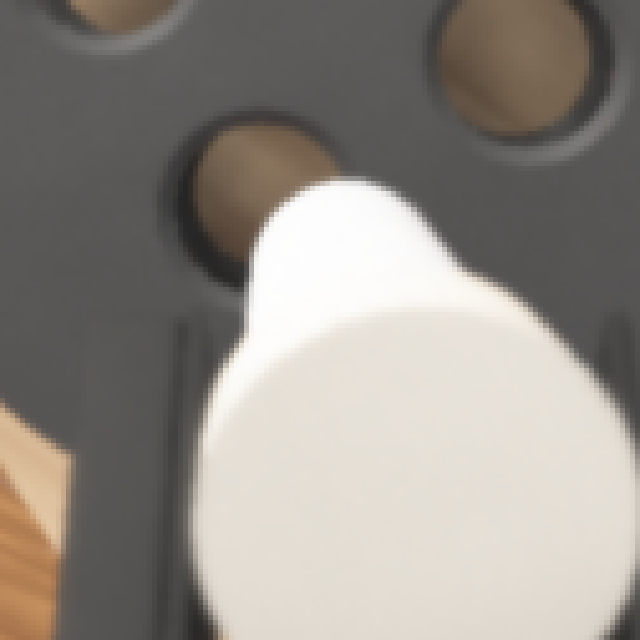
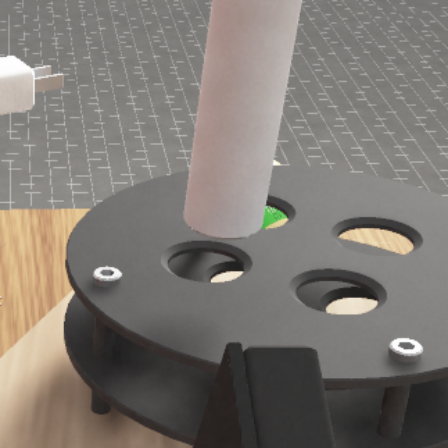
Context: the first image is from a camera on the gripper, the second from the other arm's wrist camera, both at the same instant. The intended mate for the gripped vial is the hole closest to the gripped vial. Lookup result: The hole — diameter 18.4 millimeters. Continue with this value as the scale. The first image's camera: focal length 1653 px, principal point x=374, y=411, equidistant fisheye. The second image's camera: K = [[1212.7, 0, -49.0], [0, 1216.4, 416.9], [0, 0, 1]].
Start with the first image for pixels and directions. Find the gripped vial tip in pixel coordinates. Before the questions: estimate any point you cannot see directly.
x=346, y=274
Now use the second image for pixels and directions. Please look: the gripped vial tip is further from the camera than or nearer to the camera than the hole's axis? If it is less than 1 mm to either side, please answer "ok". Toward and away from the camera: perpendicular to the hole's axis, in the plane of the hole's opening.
Nearer
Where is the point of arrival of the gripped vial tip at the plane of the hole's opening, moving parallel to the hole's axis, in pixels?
x=216, y=280
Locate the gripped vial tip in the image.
x=222, y=223
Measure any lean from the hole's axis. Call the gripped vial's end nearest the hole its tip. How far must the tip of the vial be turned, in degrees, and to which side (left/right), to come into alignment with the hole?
3 degrees, right
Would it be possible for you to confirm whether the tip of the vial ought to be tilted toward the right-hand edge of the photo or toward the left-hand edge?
It ought to be tilted toward the right-hand edge.
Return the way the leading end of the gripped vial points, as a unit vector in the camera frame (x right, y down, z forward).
[0.00, 0.80, 0.61]
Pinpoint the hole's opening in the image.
x=206, y=260
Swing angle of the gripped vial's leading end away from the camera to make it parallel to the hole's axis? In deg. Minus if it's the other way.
-2
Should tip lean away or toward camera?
toward
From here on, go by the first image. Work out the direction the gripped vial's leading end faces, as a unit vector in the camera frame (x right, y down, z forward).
[-0.06, -0.23, 0.97]
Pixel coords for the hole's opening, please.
x=260, y=212
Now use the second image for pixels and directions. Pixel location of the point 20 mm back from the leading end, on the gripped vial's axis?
x=235, y=140
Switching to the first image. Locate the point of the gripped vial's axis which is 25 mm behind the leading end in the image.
x=359, y=318
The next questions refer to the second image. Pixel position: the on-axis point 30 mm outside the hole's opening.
x=217, y=142
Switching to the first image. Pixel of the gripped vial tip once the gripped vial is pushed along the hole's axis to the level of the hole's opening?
x=349, y=252
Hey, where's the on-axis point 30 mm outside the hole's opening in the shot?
x=236, y=252
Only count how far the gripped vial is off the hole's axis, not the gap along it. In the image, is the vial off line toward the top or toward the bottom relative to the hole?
Toward the bottom
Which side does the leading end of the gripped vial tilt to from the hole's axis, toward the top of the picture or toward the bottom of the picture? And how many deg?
0°
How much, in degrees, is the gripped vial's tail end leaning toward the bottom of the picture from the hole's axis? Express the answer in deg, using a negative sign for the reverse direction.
0
